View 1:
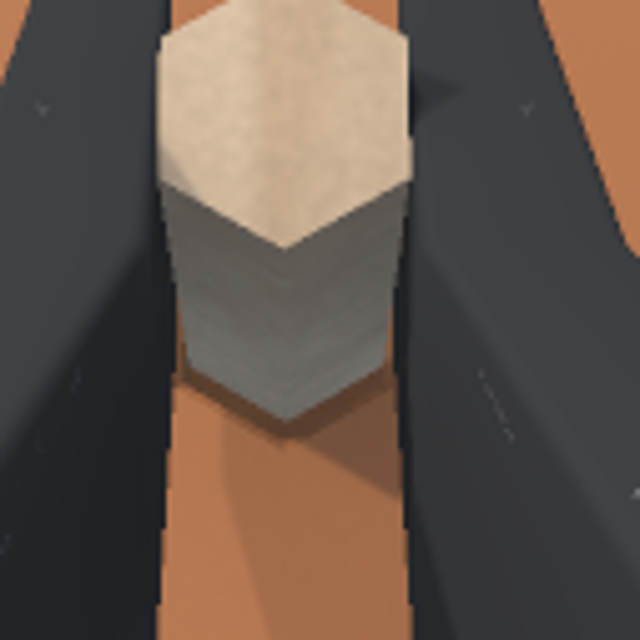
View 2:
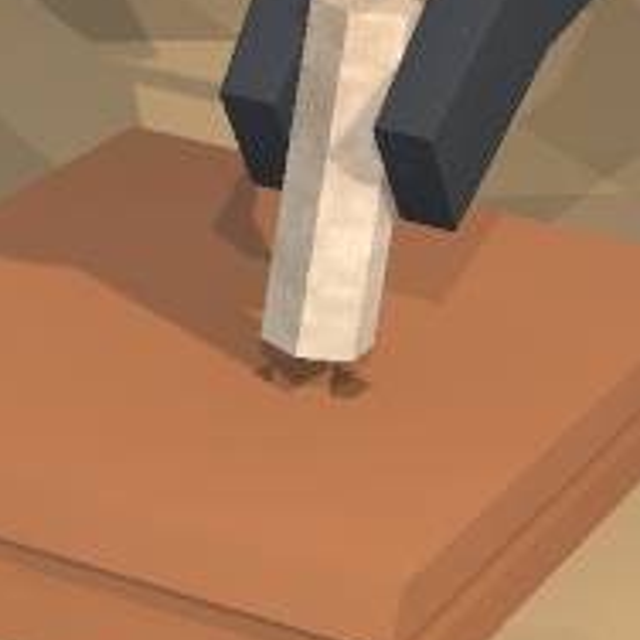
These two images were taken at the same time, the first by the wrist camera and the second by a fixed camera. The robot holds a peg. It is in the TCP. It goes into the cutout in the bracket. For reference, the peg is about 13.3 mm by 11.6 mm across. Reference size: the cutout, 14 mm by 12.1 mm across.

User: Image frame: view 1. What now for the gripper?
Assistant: It's lined up and straight, so slide it straight in.
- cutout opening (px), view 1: (284, 325)
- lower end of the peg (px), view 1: (286, 309)
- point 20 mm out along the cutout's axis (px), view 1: (284, 246)
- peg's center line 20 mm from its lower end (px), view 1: (285, 226)
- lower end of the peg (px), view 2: (316, 341)
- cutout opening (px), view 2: (312, 375)
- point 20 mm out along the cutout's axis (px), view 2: (336, 217)
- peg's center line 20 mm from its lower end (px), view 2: (341, 183)
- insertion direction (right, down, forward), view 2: [-0.06, 0.93, 0.37]
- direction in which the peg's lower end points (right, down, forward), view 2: [-0.06, 0.93, 0.37]
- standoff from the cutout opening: 4 mm
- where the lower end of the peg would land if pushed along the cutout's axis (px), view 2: (311, 374)
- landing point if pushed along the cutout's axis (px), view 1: (286, 325)
